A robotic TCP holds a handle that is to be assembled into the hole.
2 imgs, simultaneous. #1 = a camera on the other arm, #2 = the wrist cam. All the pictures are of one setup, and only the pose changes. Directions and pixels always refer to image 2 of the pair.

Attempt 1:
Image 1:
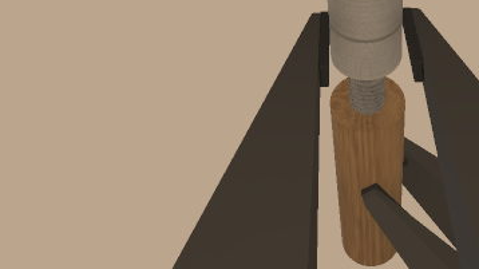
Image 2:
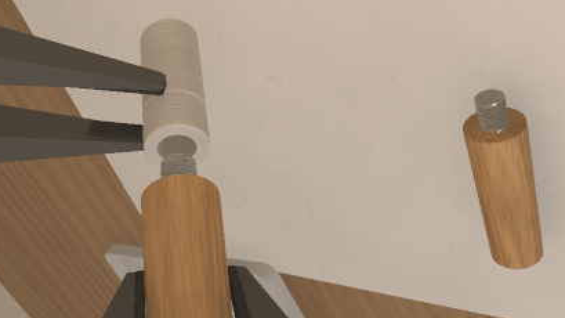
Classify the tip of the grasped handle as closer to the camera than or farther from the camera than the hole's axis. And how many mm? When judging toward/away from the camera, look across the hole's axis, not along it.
0.0 mm
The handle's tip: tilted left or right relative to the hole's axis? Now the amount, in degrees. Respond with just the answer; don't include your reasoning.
0.0°
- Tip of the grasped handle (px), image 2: (178, 164)
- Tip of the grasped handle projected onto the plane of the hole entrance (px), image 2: (176, 148)
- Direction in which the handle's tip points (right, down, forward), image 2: [-0.06, -0.74, 0.67]

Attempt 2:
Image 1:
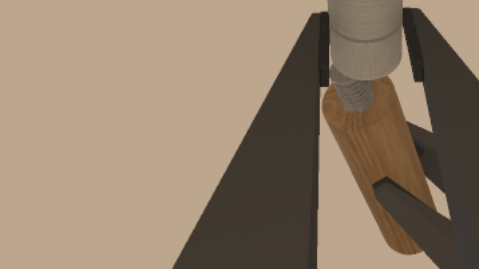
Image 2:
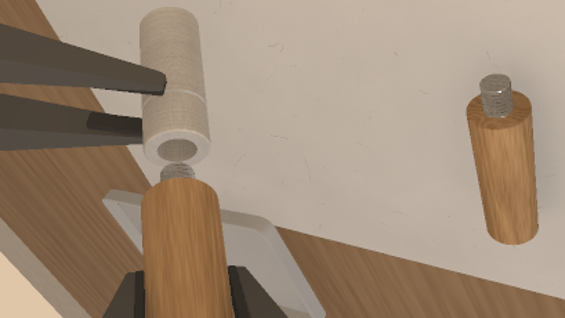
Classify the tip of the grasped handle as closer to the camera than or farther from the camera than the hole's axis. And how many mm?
Farther, 5.6 mm
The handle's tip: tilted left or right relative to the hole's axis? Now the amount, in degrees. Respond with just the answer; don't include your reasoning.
Left, 0.9°
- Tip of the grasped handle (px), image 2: (177, 174)
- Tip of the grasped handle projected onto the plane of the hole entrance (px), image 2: (176, 161)
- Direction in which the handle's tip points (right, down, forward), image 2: [-0.06, -0.65, 0.76]

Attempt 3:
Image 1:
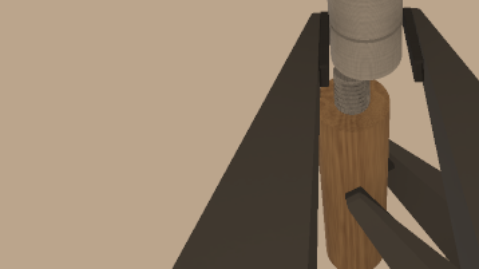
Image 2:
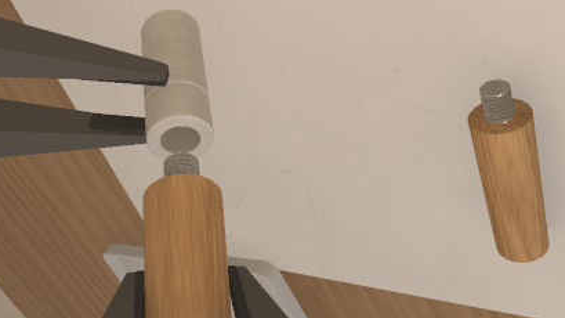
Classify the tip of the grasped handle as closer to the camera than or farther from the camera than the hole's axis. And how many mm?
Farther, 4.1 mm
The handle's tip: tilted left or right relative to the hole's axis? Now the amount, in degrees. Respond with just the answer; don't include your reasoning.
Right, 2.0°
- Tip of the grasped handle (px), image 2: (181, 163)
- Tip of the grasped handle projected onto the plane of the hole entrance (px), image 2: (179, 150)
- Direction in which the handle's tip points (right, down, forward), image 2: [-0.04, -0.75, 0.66]
